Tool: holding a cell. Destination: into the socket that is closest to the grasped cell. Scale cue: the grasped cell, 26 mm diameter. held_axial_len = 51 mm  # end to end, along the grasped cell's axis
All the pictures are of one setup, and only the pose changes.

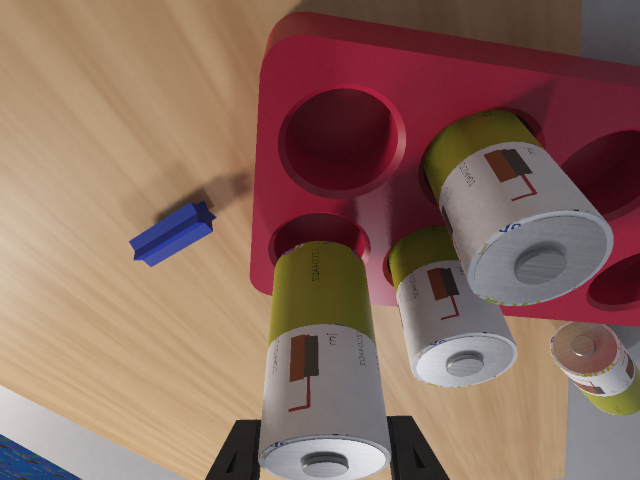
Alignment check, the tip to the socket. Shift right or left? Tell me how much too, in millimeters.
0.0 mm
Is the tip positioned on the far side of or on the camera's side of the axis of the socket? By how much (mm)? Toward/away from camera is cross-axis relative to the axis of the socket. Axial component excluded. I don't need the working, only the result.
0.0 mm
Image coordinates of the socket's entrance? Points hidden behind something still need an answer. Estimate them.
[319, 251]

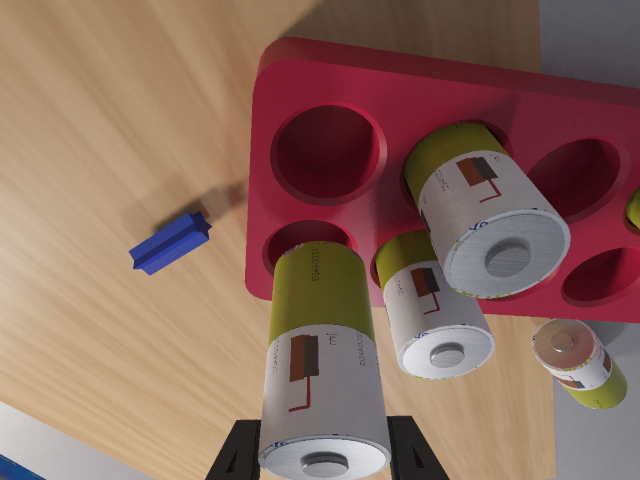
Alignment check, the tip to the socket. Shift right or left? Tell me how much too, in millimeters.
left, 2.6 mm
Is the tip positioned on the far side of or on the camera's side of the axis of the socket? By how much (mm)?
camera's side, 6.1 mm
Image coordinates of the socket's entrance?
[310, 256]

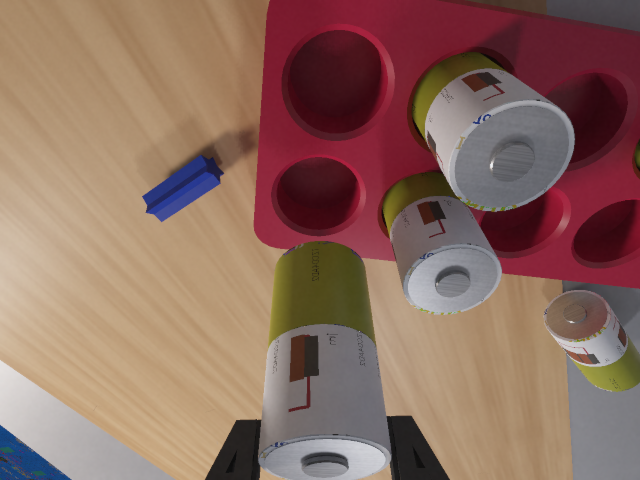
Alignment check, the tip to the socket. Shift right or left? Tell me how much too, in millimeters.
left, 0.1 mm
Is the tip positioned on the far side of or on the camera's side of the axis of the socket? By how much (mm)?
far side, 8.6 mm
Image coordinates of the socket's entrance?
[318, 198]

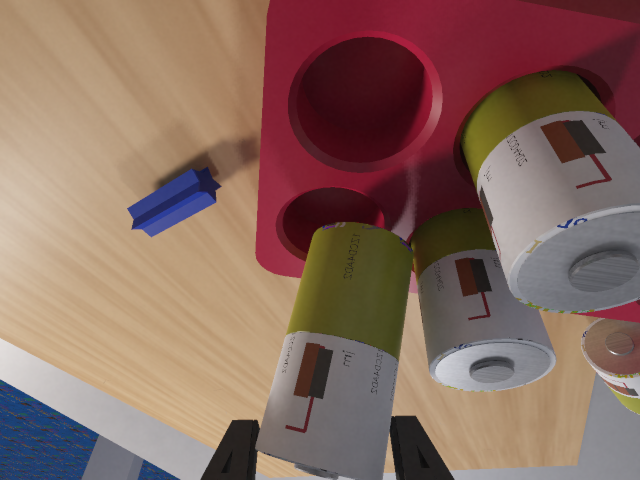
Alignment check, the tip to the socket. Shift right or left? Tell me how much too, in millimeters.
left, 7.6 mm
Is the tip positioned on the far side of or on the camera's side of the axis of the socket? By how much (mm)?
camera's side, 0.5 mm
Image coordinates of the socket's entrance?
[333, 231]

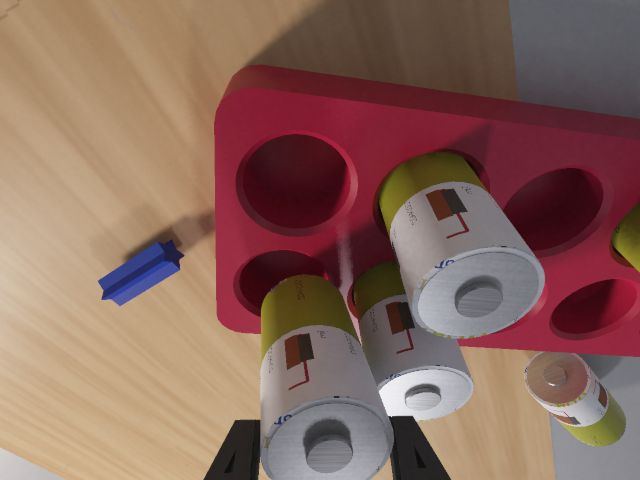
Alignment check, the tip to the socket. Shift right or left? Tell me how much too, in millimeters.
left, 6.1 mm
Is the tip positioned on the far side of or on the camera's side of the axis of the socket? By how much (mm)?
far side, 5.0 mm
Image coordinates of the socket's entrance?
[283, 288]

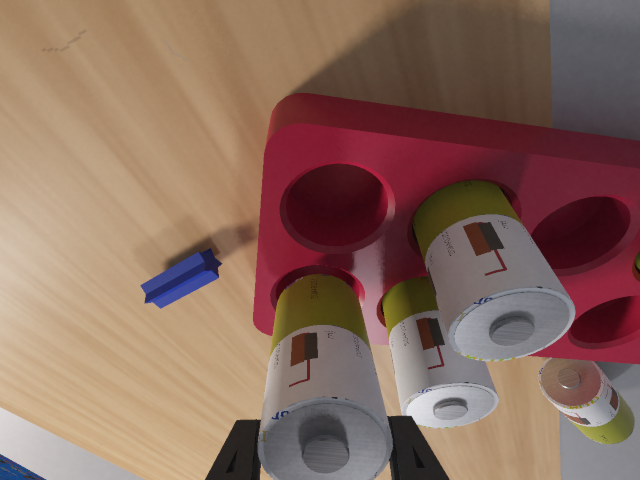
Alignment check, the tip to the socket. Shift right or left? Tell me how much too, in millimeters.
left, 0.2 mm
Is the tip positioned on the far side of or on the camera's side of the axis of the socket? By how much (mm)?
camera's side, 2.9 mm
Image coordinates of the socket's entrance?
[317, 298]

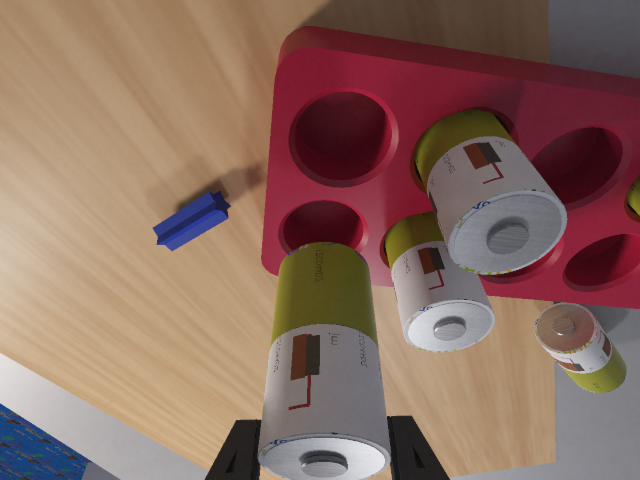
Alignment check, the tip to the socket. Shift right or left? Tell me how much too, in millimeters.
right, 0.2 mm
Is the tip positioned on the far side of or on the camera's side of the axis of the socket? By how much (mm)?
camera's side, 6.2 mm
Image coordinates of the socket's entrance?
[323, 235]

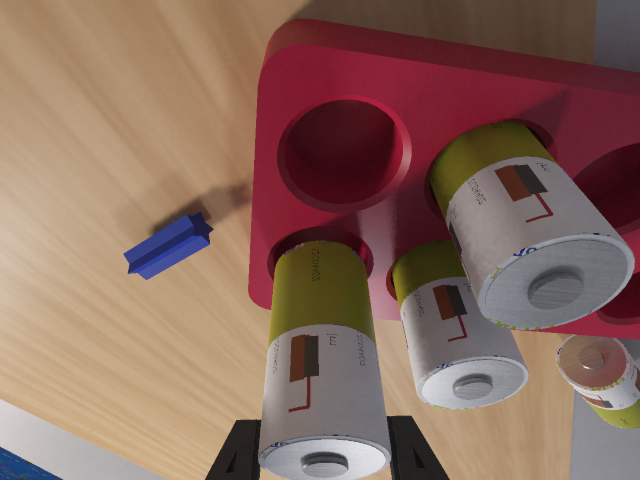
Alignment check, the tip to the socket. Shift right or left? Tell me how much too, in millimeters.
right, 0.1 mm
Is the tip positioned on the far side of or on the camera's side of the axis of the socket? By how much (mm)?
camera's side, 0.2 mm
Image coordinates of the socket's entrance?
[320, 266]
